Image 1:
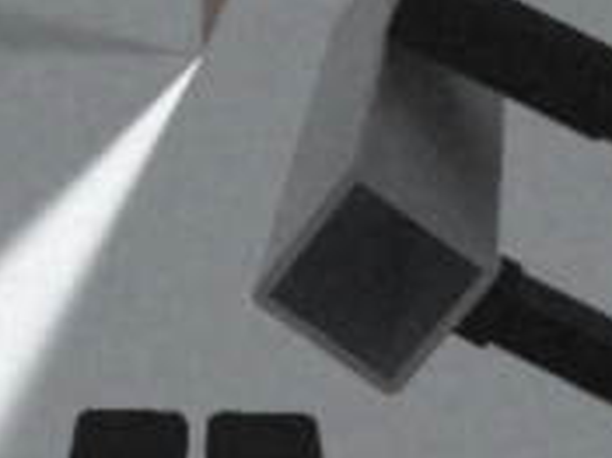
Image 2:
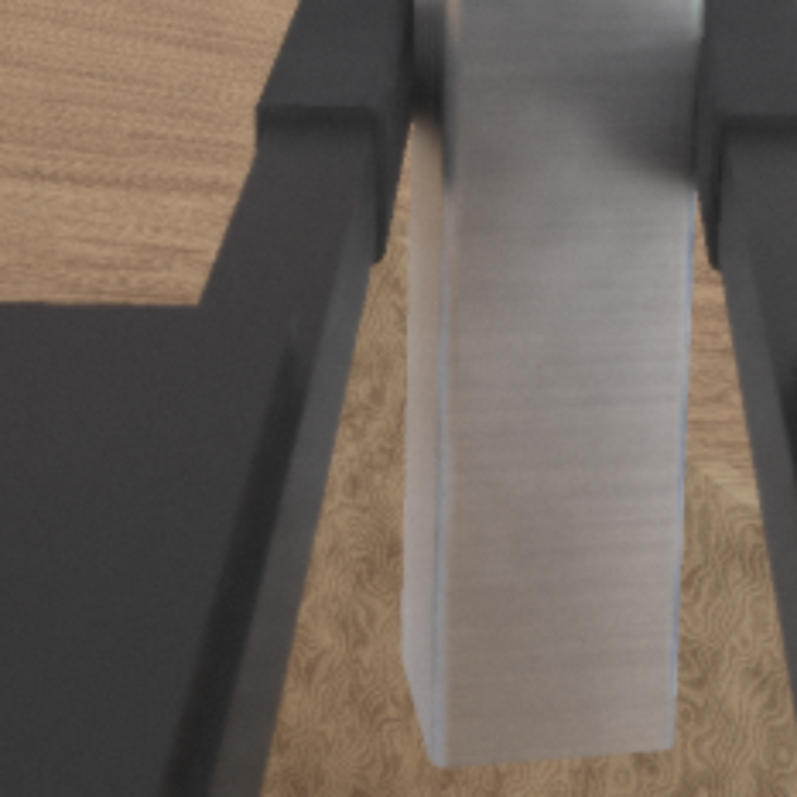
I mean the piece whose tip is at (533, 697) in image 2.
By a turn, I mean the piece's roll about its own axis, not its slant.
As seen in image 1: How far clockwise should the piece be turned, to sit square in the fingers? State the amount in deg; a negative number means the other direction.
-12

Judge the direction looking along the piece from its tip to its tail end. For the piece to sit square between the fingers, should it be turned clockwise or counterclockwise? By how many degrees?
Counterclockwise, 12 deg

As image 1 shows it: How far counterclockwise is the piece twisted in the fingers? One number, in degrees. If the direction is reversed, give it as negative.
-12

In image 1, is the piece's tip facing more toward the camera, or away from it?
Toward

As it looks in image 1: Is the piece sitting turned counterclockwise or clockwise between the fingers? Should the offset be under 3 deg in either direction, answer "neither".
Clockwise
